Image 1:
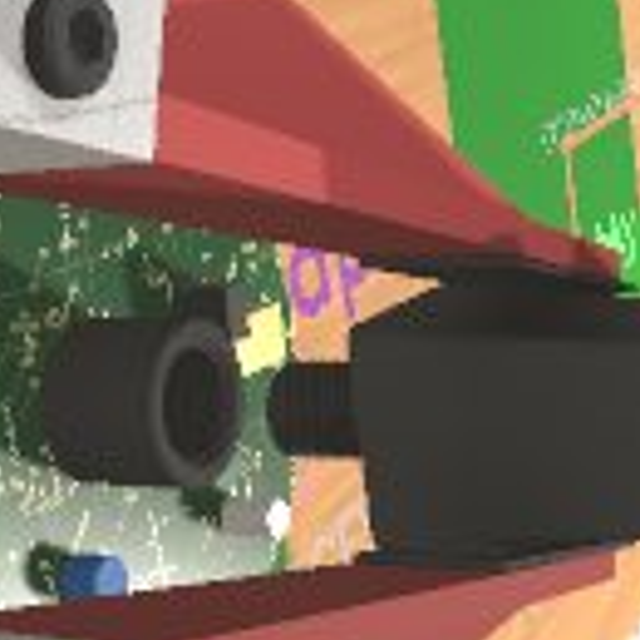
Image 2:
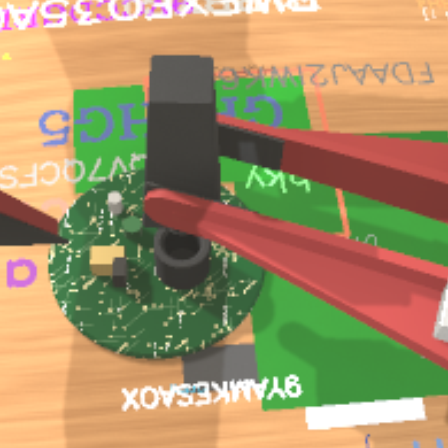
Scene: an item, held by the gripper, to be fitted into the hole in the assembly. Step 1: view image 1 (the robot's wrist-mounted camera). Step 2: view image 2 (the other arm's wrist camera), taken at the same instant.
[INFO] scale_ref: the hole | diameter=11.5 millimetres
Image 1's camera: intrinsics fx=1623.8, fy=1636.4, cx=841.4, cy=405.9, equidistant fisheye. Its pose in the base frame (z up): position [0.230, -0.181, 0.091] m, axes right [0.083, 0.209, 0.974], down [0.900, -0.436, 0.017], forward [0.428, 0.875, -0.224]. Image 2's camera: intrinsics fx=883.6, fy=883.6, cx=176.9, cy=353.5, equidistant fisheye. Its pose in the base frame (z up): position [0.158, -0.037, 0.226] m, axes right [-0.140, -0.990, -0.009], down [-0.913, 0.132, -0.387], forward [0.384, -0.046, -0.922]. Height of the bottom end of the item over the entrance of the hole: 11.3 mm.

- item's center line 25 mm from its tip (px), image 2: (182,174)
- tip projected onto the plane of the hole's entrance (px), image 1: (201,406)
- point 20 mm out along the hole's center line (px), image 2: (181,207)
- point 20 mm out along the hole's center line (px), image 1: (364,406)
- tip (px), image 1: (290,408)

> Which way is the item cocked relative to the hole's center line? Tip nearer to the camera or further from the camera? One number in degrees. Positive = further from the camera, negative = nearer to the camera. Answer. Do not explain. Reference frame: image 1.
0.0

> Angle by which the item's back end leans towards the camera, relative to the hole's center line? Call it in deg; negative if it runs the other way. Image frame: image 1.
0.0
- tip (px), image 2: (182,222)
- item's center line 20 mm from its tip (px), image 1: (465,412)
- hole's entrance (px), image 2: (182,242)
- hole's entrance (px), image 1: (200,403)
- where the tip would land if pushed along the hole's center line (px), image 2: (182,241)
